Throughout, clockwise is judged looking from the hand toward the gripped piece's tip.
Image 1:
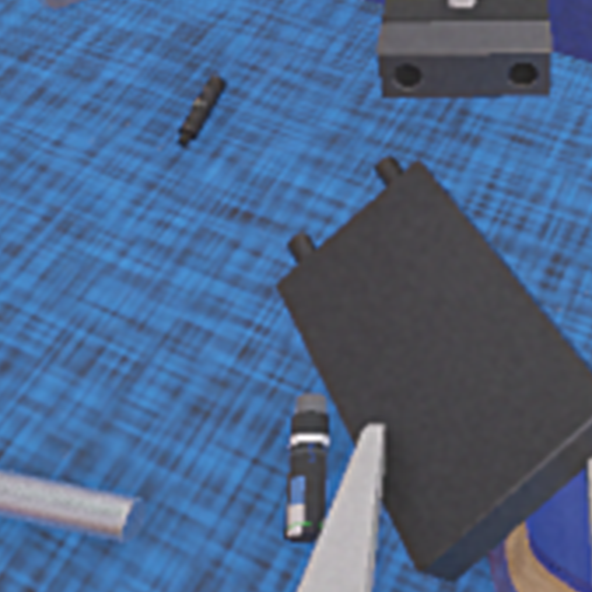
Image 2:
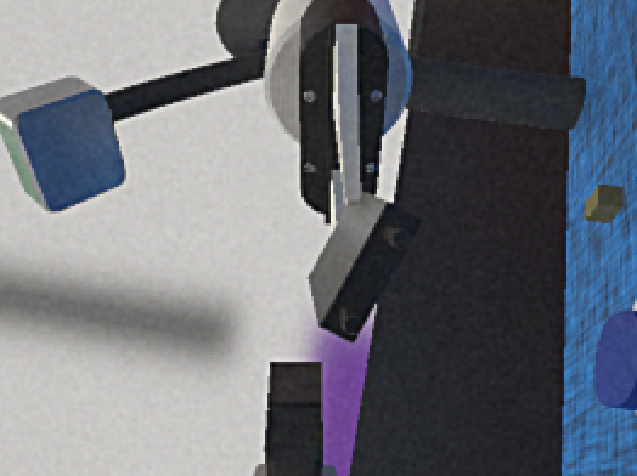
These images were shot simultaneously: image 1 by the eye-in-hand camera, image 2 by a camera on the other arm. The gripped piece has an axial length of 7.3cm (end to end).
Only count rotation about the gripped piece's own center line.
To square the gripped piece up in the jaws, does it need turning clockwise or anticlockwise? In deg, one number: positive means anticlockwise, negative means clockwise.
-29
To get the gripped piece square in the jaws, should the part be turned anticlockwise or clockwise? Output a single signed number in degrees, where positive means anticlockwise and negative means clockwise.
-29
